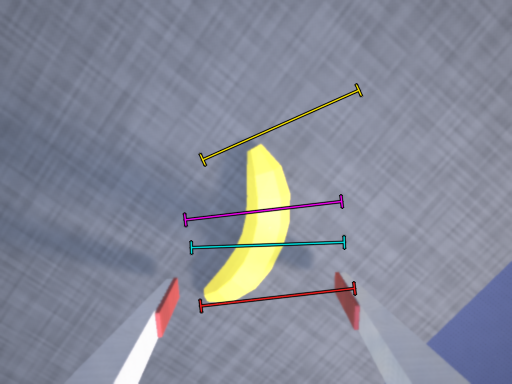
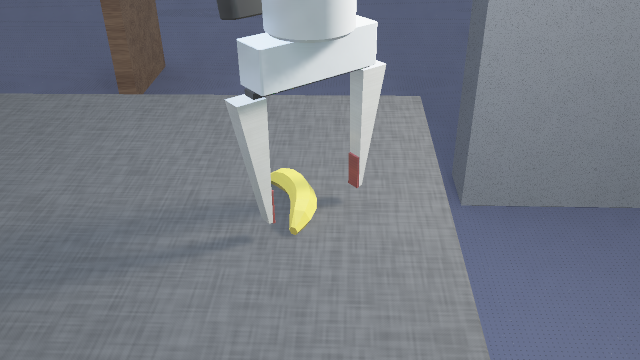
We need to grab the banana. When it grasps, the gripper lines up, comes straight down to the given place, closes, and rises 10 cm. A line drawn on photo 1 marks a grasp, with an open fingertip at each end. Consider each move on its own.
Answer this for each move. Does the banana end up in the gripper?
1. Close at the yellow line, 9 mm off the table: No
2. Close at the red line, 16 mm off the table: No
